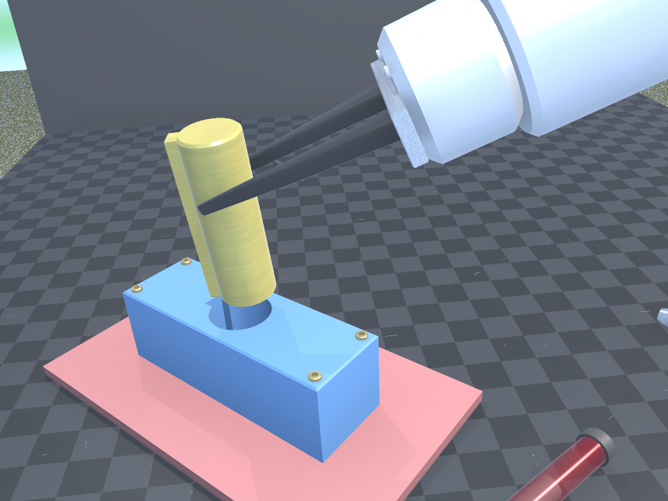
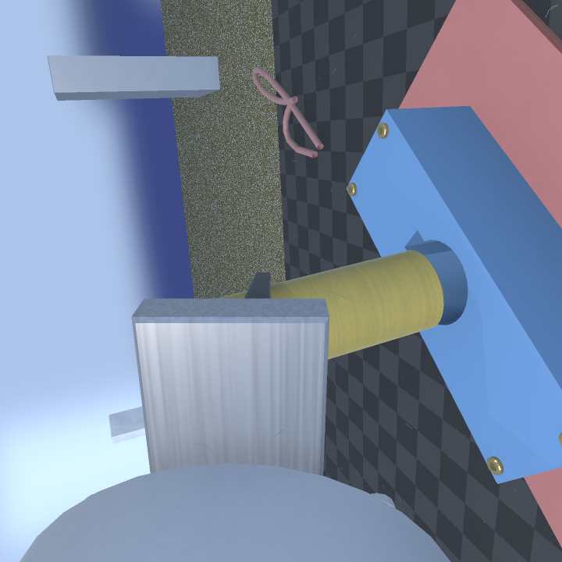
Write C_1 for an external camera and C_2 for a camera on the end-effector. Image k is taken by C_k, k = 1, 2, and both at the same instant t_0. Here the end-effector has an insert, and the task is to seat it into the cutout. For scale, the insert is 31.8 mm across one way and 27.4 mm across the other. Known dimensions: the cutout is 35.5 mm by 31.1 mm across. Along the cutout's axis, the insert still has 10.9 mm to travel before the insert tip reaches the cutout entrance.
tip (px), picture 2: (421, 288)
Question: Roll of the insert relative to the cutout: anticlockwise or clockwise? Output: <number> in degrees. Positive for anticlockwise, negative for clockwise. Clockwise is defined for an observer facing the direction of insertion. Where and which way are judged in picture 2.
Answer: 39
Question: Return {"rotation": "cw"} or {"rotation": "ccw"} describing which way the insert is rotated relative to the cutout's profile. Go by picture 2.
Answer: {"rotation": "ccw"}
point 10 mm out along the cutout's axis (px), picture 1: (237, 294)
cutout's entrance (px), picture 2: (435, 282)
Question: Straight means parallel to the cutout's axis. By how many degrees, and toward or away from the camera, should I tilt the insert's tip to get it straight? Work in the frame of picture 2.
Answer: 6 degrees, away from the camera.
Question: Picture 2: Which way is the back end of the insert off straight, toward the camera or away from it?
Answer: Away from the camera, by 6°.
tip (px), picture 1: (248, 290)
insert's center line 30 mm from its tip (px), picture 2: (341, 310)
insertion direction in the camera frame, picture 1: [0.05, 0.87, 0.49]
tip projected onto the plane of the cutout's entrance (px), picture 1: (251, 308)
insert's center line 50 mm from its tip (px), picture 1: (226, 202)
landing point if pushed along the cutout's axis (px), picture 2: (446, 283)
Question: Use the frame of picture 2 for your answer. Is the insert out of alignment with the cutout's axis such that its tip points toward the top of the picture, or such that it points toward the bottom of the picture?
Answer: up
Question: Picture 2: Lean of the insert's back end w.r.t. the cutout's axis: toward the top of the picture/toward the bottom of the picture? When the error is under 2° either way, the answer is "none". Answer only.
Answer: down
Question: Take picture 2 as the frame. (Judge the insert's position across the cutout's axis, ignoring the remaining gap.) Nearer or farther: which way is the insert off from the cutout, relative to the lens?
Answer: Nearer
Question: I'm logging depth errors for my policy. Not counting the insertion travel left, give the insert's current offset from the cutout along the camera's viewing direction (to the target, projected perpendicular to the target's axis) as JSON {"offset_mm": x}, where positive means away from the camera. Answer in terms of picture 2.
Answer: {"offset_mm": -5.4}
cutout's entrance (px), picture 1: (240, 311)
